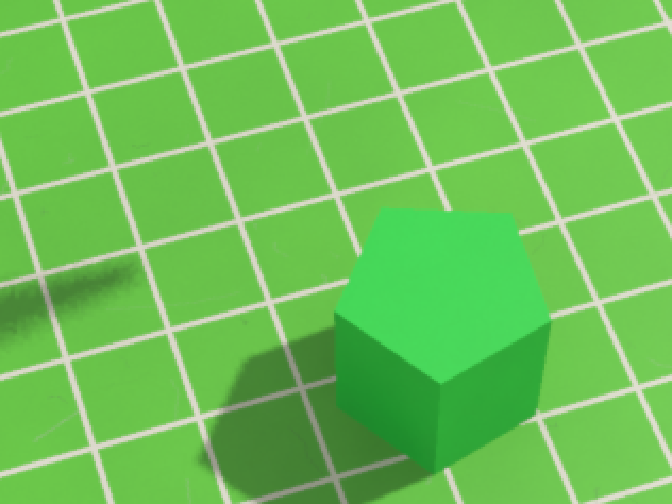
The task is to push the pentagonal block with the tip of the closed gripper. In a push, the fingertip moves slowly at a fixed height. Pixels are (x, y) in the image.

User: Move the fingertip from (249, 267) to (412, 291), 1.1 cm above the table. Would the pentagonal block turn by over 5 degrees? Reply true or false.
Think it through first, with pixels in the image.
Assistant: In the image, it goes mostly right.
The center of mass is at (440, 336). Projected to the push's height, it's at (439, 351).
The push's line passes above the center of mass.
Pushing right, above the center of mass, turns it clockwise.
Answer: true
